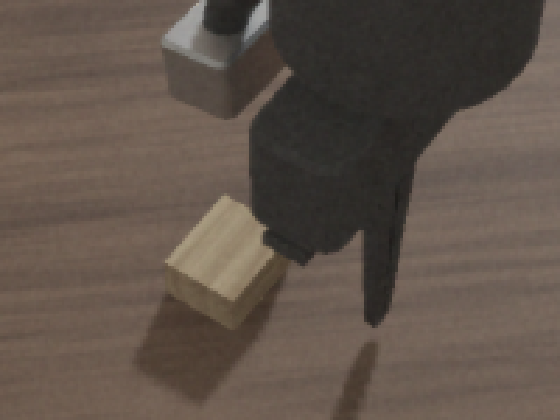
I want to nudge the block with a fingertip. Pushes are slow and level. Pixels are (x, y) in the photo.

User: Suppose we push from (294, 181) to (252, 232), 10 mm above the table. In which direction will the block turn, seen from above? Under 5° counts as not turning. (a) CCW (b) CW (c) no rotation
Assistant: c
